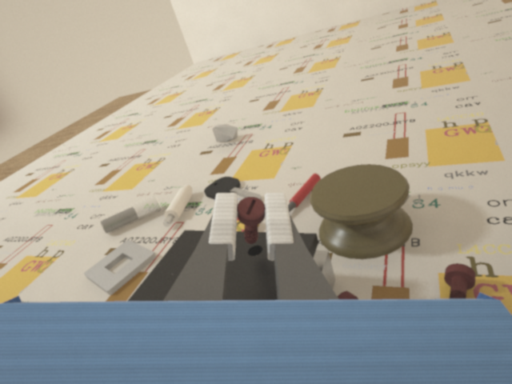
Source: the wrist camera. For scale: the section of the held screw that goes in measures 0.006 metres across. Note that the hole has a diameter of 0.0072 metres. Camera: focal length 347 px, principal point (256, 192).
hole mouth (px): (255, 250)

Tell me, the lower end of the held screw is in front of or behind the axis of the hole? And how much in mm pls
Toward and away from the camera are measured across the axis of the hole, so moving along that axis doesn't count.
in front, 0.2 mm
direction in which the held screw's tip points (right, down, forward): [-0.01, 0.63, 0.78]
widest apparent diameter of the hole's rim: 16 px
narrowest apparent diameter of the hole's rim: 10 px
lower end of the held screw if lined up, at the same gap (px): (250, 238)
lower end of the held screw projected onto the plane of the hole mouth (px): (255, 250)
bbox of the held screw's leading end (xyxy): [244, 233, 257, 244]

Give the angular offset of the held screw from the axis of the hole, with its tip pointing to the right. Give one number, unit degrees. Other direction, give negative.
-11

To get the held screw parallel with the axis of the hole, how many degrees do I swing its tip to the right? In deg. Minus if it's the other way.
11
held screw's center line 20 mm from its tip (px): (251, 212)
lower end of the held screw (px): (251, 238)
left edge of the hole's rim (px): (247, 253)

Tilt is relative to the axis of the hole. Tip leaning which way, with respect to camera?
Away from the camera.

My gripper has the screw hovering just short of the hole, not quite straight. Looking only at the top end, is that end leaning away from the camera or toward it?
Toward the camera.
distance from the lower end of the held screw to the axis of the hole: 0.3 mm
